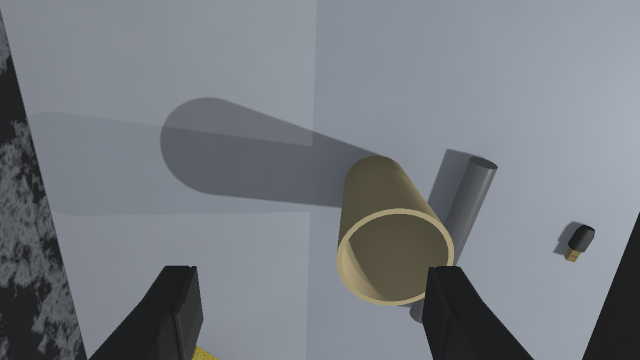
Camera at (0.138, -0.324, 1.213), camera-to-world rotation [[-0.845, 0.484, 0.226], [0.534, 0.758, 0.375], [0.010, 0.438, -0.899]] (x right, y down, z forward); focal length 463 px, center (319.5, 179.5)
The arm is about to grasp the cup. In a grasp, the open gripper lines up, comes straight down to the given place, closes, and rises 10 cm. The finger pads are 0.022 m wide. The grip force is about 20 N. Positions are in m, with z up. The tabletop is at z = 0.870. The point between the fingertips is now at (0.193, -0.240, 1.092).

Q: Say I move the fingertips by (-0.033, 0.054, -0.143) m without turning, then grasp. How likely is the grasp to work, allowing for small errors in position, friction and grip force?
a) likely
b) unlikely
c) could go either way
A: b
